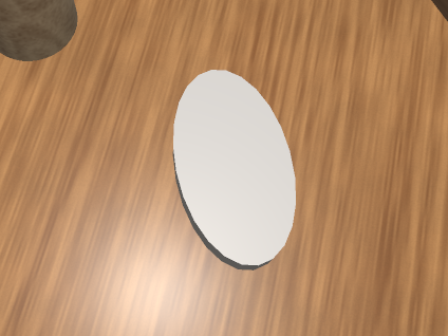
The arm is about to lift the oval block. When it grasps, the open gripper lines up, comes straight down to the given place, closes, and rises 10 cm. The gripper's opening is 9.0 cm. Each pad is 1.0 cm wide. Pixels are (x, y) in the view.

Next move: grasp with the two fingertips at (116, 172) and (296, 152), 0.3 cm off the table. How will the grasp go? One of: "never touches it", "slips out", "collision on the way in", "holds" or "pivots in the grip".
holds
